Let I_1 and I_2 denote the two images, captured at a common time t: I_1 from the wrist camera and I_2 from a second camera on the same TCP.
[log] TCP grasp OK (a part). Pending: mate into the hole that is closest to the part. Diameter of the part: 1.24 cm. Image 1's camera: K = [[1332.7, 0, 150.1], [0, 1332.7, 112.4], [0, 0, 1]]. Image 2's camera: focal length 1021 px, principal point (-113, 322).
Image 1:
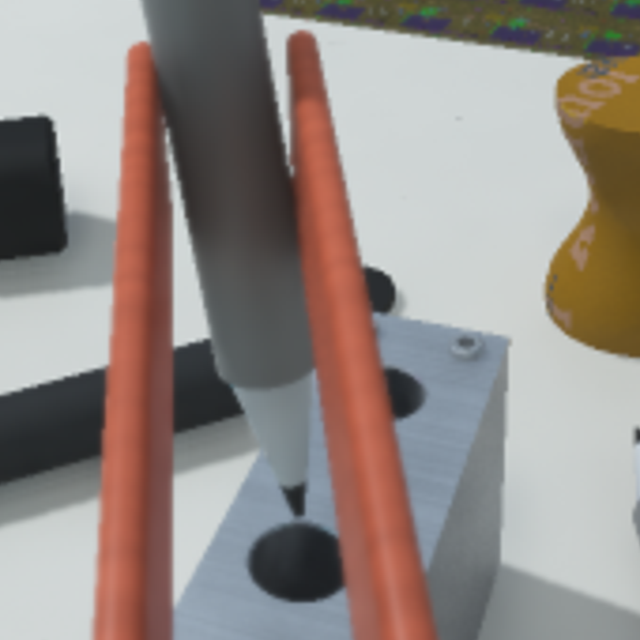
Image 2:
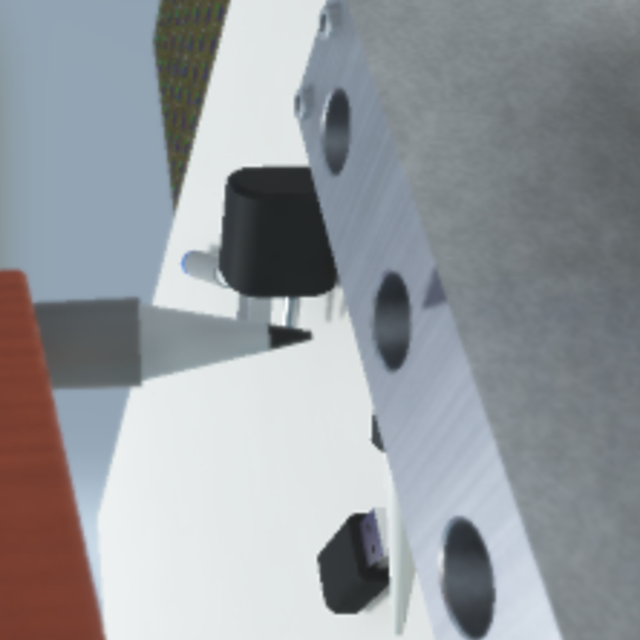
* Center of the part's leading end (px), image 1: (299, 514)
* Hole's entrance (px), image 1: (301, 560)
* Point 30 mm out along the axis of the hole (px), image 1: (291, 371)
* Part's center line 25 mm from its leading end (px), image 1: (264, 335)
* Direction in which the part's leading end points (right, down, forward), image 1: [0.20, 0.93, 0.32]
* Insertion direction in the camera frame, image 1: [0.09, 0.89, 0.45]
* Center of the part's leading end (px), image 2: (311, 335)
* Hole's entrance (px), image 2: (390, 321)
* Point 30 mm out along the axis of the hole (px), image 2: (158, 323)
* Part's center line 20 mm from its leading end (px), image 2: (153, 341)
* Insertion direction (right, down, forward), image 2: [0.99, -0.01, -0.10]
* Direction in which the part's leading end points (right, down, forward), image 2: [0.96, -0.04, -0.26]
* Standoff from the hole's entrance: 10.8 mm
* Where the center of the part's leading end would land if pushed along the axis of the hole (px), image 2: (398, 334)
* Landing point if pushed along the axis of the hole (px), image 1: (302, 580)
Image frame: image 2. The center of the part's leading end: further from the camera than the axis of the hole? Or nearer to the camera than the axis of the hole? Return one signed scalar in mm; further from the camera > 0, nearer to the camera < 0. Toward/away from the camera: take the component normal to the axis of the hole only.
-2.7
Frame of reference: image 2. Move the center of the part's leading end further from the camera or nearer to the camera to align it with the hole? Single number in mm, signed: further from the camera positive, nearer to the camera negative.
2.7
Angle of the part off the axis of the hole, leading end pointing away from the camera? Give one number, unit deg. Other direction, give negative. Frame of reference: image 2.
-9
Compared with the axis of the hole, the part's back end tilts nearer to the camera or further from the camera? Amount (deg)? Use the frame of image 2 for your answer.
9° further
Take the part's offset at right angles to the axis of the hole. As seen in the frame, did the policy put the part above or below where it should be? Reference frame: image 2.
Below
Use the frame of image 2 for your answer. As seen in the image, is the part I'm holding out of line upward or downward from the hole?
downward
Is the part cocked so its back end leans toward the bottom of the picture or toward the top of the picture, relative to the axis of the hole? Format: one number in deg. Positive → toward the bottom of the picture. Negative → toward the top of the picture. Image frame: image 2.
2
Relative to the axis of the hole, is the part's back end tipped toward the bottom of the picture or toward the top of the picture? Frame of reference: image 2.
Down
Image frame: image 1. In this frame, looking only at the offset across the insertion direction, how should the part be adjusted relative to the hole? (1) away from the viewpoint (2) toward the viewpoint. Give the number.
1
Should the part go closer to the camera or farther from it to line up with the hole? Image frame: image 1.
Farther
